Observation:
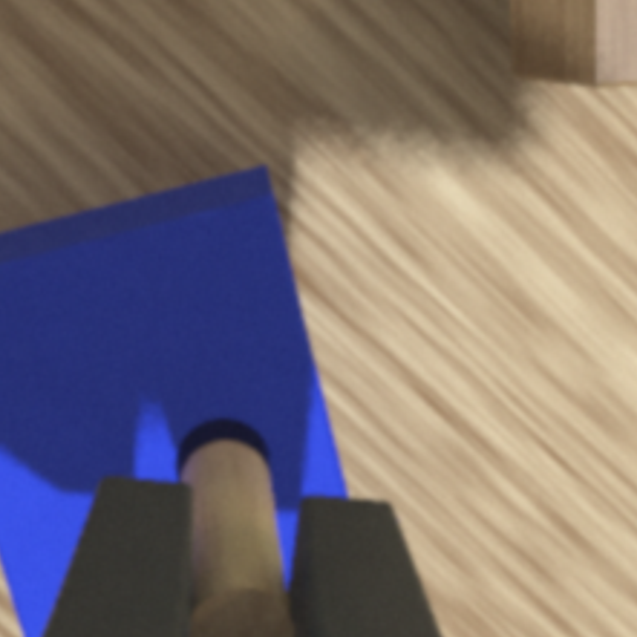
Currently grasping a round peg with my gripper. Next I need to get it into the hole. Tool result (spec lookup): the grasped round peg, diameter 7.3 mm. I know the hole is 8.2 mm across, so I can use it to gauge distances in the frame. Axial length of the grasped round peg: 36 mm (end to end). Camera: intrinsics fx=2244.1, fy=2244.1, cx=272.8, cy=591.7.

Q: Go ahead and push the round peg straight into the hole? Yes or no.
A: Yes. It's lined up and straight, so guide it straight in.

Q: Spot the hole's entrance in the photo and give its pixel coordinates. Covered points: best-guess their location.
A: (223, 464)

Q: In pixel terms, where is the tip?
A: (225, 484)

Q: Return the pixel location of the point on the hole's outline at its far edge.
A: (225, 510)

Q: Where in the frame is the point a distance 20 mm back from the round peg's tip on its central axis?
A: (233, 562)

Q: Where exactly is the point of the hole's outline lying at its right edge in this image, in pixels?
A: (271, 462)

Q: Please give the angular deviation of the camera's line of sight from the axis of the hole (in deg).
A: 16

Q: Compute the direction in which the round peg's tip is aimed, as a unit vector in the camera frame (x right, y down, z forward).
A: [-0.05, -0.33, 0.94]

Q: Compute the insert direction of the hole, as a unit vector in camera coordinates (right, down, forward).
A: [-0.04, -0.34, 0.94]

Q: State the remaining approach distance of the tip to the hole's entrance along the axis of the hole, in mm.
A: 5.5 mm

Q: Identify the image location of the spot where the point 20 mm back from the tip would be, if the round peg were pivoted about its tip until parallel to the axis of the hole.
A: (230, 562)

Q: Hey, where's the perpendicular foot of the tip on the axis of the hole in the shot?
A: (224, 483)

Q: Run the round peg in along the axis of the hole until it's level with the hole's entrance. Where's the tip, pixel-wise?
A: (224, 465)
